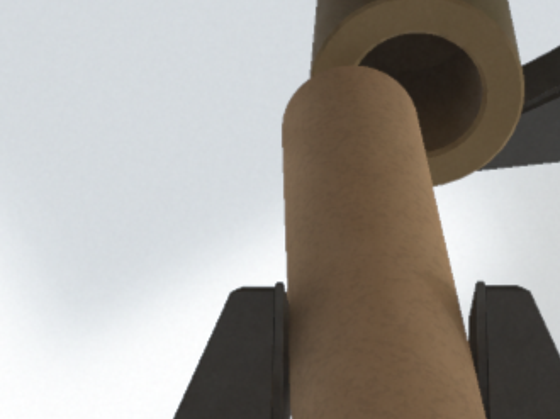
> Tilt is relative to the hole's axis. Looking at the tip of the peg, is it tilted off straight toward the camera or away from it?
Away
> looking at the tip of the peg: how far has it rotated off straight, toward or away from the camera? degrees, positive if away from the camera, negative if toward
+2°
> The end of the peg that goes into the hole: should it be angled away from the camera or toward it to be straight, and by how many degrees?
Toward the camera, 2°
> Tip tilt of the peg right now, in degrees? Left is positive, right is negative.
+4°
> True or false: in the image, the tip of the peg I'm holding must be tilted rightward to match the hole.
True
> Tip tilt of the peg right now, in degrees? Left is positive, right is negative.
+4°
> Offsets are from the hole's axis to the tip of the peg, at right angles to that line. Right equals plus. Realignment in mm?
7.5 mm
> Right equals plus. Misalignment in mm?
-7.5 mm
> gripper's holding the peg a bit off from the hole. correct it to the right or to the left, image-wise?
to the right
